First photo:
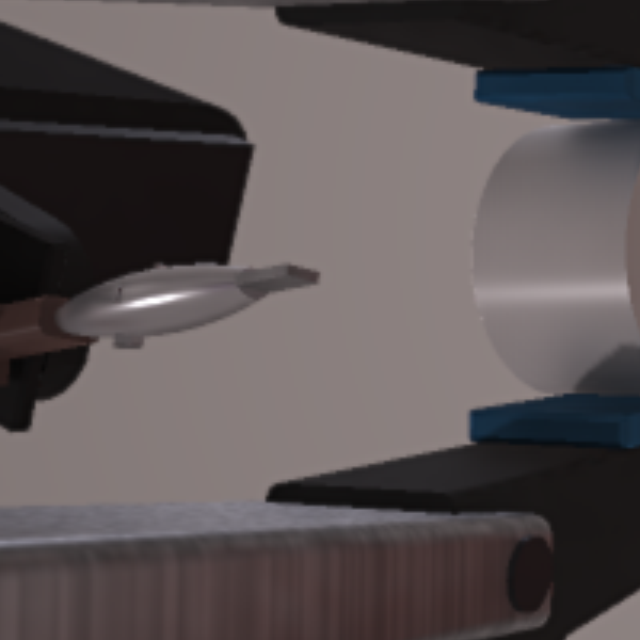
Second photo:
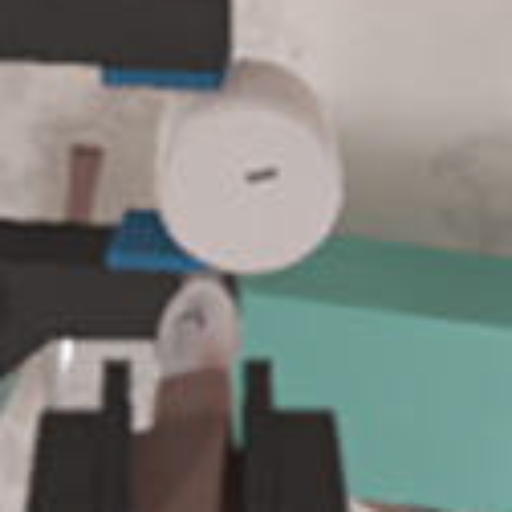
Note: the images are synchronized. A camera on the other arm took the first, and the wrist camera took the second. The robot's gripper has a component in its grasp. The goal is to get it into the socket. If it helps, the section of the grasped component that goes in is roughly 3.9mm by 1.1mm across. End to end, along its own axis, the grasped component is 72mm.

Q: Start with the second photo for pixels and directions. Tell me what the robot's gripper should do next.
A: Tilt the component's back end 7 deg to the far side, pivoting on its tip. Shift the component 7.6 mm right and 0.7 mm to the near side. Then guide it straight in.
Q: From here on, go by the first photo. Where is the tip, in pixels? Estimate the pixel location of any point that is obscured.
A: (303, 273)
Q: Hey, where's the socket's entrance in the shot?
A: (566, 280)
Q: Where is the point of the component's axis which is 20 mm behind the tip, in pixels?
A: (146, 304)
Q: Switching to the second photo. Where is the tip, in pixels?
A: (203, 273)
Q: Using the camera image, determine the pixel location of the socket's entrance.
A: (262, 175)
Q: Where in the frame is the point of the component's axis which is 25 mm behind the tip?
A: (196, 367)
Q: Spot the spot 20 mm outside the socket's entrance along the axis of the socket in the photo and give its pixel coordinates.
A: (271, 248)
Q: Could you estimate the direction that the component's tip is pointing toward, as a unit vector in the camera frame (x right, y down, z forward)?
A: [0.04, -0.09, 1.00]
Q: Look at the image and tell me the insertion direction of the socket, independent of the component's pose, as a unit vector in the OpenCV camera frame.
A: [0.00, -0.21, 0.98]
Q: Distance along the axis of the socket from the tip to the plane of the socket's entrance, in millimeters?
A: 23.5 mm
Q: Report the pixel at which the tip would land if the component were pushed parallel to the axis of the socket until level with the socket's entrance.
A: (201, 185)
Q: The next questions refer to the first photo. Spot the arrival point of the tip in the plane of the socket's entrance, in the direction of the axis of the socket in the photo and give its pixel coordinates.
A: (508, 267)
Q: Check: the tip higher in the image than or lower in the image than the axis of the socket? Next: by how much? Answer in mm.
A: 1.3 mm higher
